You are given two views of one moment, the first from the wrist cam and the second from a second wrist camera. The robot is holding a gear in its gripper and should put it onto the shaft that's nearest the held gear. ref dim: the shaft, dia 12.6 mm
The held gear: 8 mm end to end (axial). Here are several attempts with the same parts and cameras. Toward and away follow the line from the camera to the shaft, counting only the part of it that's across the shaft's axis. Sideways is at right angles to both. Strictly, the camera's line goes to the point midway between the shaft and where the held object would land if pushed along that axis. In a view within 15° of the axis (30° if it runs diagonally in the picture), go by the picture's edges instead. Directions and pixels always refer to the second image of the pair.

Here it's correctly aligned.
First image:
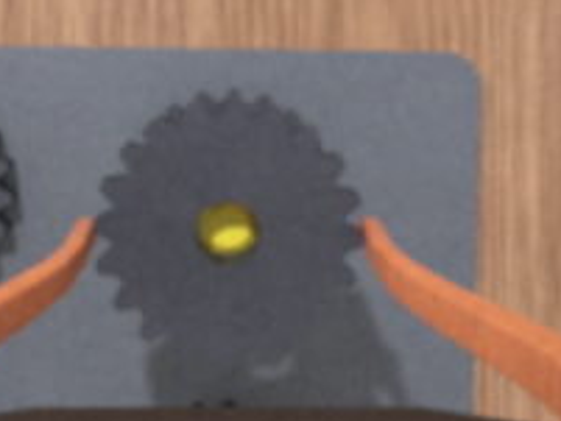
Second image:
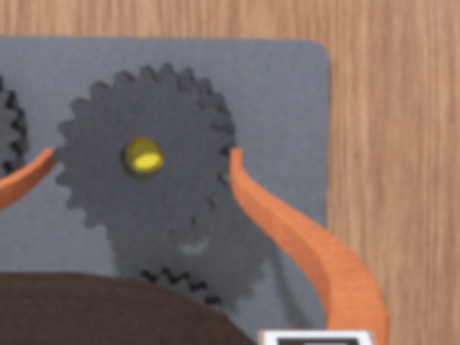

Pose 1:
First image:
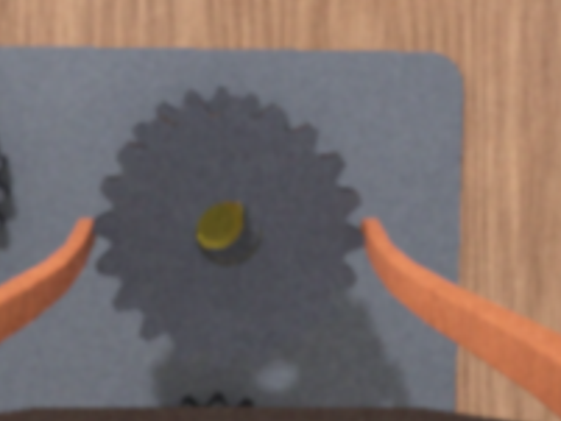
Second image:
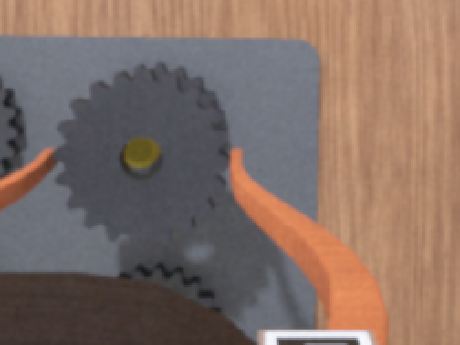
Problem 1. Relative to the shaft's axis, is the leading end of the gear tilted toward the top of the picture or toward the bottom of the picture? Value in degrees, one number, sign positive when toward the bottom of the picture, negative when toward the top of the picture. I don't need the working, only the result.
0
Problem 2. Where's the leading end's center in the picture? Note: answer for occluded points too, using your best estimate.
[145, 154]
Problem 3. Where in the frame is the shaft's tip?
[138, 150]

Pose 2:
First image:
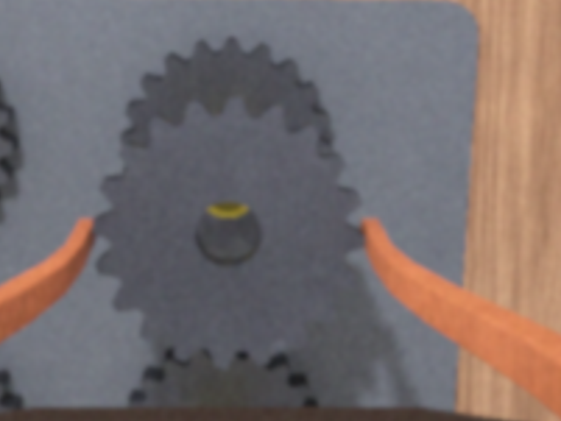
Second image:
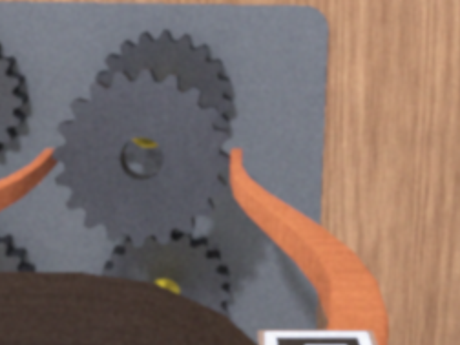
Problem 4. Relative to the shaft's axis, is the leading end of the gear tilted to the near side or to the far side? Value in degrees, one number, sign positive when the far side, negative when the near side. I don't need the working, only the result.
+7
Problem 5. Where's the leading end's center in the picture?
[145, 154]
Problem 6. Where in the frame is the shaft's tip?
[147, 131]

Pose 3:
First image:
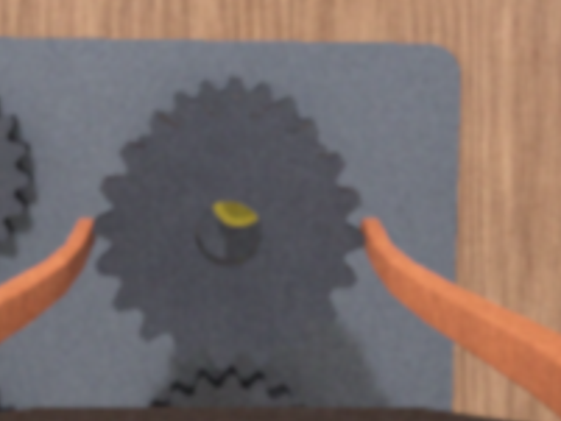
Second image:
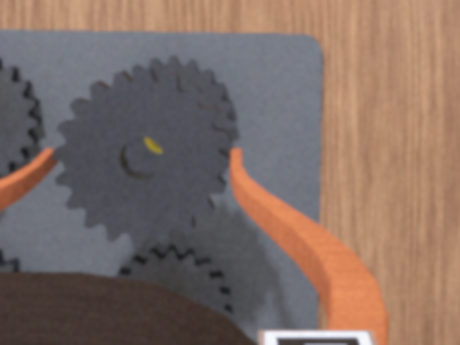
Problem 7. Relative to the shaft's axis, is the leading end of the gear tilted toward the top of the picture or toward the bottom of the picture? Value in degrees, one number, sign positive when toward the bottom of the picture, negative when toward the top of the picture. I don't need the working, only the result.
0
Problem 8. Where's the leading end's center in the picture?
[145, 154]
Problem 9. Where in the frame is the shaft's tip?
[161, 136]
